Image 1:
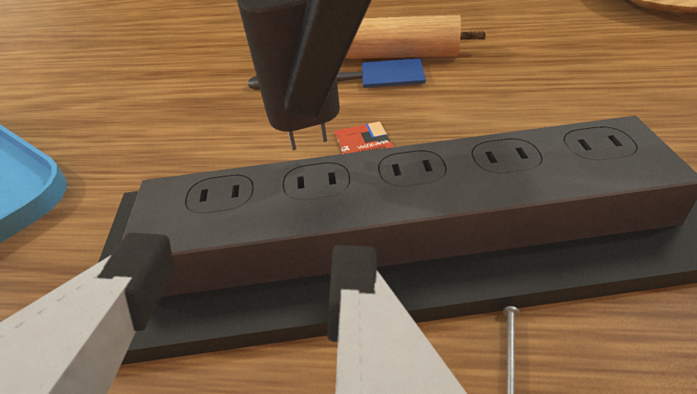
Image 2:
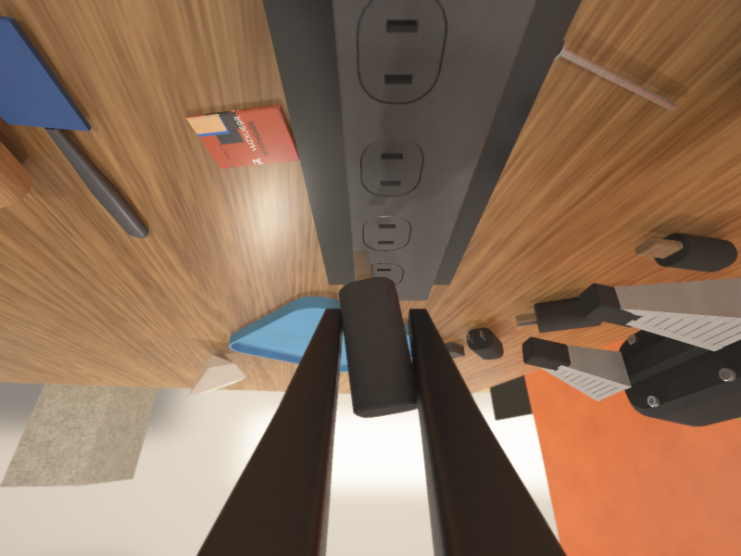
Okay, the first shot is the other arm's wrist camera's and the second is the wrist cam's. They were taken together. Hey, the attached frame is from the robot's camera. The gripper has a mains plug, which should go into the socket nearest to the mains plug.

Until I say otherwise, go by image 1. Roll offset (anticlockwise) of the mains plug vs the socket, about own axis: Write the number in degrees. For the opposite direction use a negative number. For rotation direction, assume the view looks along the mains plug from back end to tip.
11
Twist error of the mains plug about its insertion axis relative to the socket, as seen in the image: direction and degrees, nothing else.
counterclockwise 11°
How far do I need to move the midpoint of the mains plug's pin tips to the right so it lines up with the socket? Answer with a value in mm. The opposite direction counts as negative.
0.6
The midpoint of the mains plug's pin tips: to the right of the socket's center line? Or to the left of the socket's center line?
left
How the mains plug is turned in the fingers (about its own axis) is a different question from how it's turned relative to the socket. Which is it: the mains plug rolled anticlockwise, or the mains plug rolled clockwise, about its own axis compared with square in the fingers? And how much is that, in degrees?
11° anticlockwise
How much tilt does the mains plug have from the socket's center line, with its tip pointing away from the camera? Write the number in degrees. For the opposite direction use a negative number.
9
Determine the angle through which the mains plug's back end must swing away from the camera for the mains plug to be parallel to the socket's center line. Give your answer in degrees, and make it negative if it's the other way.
9
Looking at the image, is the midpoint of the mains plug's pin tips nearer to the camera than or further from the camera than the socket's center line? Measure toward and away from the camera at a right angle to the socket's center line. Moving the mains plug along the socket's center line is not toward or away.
further
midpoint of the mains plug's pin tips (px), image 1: [308, 141]
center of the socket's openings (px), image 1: [316, 180]
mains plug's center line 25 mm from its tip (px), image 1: [299, 91]
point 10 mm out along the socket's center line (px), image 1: [313, 160]
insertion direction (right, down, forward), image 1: [0.08, 0.74, 0.67]
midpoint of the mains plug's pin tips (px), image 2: [363, 258]
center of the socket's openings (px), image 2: [386, 234]
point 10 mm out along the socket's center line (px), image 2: [387, 253]
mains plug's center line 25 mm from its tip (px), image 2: [371, 310]
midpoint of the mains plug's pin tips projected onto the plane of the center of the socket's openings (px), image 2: [363, 236]
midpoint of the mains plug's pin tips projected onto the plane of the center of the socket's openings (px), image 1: [312, 164]
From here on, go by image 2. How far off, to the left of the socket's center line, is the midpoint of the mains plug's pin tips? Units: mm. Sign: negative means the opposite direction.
10.6
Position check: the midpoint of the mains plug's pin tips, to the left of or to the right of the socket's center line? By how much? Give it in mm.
10.6 mm left
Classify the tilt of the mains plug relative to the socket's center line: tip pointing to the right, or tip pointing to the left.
left
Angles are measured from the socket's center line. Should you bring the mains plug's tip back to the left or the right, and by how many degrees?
The right, 9°
